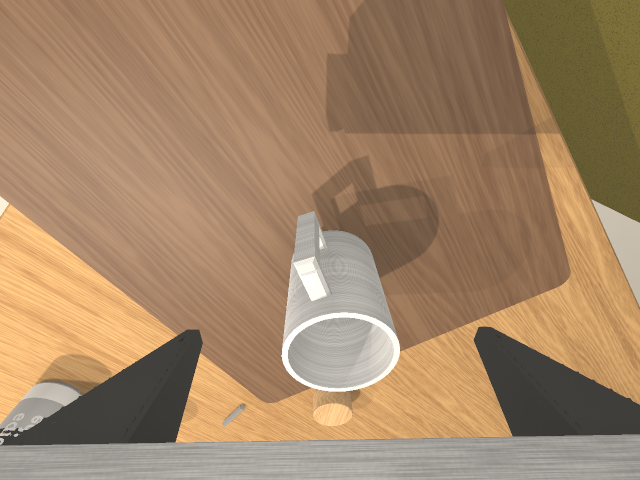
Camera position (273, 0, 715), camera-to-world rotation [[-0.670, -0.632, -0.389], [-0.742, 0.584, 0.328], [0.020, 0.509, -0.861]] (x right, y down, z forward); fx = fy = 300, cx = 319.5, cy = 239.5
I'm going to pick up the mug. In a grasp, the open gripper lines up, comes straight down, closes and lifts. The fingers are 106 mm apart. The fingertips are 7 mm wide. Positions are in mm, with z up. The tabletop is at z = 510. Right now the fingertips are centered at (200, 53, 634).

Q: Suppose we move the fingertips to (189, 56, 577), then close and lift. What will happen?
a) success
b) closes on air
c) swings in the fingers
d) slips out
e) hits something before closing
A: a

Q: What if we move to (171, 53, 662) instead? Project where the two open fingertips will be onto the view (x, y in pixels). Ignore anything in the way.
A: (244, 441) and (551, 436)

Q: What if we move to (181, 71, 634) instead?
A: (213, 379) and (459, 376)

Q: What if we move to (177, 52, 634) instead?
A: (249, 362) and (504, 359)

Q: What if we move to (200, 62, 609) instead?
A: (207, 301) and (434, 299)

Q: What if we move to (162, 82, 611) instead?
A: (241, 363) and (439, 361)

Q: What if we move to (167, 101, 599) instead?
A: (216, 356) and (398, 354)

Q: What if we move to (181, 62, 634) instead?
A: (226, 369) and (479, 366)
